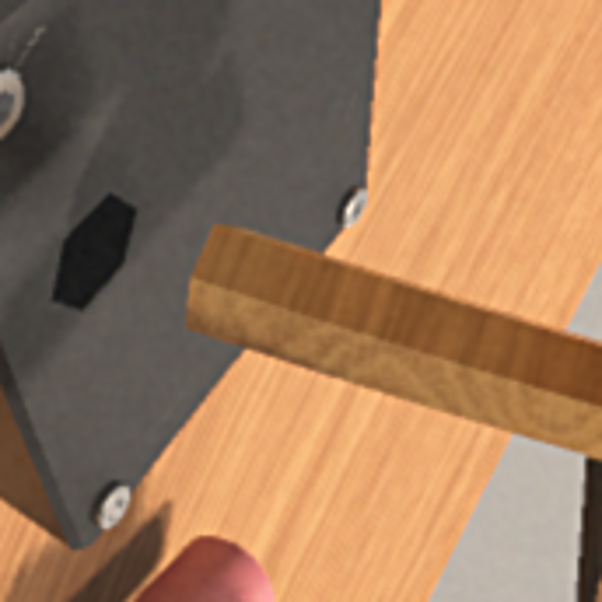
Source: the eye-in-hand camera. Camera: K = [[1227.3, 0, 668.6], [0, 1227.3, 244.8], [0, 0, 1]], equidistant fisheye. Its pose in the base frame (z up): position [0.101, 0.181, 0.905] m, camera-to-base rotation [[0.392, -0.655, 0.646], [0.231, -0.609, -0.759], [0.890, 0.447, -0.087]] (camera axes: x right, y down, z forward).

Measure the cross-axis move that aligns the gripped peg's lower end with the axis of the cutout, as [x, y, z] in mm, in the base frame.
[-2.2, -2.4, 0.0]
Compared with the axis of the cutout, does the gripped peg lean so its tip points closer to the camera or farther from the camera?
closer
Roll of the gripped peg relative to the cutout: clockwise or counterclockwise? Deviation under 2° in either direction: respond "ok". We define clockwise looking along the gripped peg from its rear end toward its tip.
counterclockwise
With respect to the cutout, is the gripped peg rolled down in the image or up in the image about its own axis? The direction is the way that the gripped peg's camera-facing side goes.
down
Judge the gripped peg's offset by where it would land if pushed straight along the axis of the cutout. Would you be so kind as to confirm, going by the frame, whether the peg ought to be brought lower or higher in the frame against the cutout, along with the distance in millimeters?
Lower, 3.1 mm
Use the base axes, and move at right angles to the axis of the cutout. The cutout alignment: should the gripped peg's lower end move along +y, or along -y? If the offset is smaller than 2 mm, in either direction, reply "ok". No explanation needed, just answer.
-y
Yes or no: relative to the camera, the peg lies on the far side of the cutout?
No
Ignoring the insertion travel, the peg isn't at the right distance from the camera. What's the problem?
It's too close to the camera.
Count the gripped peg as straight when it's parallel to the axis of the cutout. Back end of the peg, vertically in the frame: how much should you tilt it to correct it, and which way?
11°, down
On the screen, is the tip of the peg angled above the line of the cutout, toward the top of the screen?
No
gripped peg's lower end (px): (207, 275)
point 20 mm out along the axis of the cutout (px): (295, 372)
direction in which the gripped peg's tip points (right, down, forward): [-0.95, -0.30, -0.11]
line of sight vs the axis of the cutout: 62°
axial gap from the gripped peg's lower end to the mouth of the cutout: 10.2 mm
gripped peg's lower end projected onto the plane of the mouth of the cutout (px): (108, 216)
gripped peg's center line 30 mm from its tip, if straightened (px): (546, 462)
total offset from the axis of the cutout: 3.3 mm
